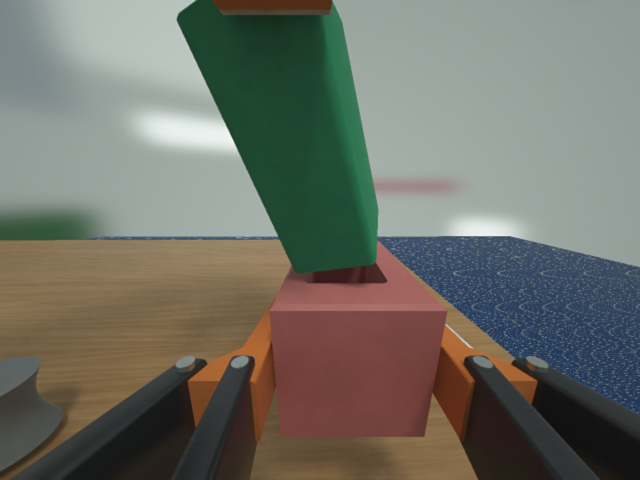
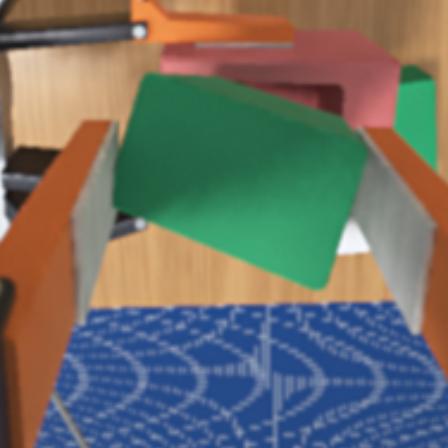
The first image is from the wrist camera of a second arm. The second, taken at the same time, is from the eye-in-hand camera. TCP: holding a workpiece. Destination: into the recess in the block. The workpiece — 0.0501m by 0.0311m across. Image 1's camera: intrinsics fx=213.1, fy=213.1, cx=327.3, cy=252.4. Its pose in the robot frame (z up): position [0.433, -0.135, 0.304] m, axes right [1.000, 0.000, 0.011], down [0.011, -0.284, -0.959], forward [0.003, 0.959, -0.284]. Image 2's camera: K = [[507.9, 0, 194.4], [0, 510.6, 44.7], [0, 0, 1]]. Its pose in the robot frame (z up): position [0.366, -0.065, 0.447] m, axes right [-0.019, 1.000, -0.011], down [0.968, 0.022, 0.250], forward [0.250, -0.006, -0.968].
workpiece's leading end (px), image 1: (342, 236)
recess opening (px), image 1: (341, 261)
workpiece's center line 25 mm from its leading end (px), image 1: (326, 181)
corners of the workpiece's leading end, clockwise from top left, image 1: (323, 219), (377, 208), (375, 264), (295, 274)
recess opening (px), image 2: (272, 124)
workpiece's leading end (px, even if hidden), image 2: (263, 138)
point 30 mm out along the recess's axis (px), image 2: (285, 161)
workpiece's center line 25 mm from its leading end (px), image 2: (254, 148)
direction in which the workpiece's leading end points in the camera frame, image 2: [0.23, 0.07, 0.97]
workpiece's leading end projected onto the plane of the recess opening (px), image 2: (258, 123)
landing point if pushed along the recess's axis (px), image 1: (342, 264)
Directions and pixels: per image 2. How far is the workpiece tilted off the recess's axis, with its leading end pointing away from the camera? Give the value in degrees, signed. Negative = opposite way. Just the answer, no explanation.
+21
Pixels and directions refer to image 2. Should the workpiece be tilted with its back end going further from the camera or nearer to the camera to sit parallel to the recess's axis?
further
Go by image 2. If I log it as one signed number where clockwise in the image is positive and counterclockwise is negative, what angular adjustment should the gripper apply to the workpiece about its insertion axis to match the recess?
-15°
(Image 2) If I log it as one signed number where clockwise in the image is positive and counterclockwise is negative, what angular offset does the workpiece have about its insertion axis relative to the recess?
15°
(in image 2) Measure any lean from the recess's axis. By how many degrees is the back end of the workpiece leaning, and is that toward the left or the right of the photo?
7°, toward the left.
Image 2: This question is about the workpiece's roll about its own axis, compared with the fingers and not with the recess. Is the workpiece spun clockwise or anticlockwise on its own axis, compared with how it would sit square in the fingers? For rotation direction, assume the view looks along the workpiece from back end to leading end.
clockwise
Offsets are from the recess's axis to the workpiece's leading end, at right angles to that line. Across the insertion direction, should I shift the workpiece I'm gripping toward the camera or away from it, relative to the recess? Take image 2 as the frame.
I should shift it away from the camera.
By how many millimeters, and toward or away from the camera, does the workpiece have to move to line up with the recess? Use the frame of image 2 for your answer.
1.9 mm away from the camera.
